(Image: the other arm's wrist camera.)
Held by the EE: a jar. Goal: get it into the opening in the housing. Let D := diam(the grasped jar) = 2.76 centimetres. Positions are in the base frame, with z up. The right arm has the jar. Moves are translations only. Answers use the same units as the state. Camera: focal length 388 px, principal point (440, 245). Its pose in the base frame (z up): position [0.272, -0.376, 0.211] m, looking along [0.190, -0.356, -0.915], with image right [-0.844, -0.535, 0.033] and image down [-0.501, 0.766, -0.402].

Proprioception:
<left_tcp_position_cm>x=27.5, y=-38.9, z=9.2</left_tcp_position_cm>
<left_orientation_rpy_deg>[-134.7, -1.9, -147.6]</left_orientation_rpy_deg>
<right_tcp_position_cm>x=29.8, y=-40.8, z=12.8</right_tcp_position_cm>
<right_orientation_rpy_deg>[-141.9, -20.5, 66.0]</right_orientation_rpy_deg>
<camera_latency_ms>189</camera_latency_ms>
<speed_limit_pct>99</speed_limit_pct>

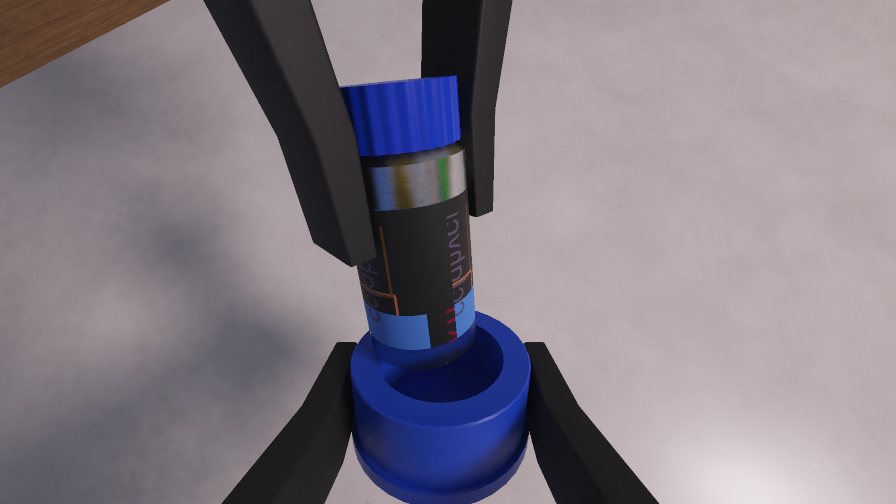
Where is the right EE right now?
x=29.8, y=-40.8, z=12.8
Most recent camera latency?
189 ms
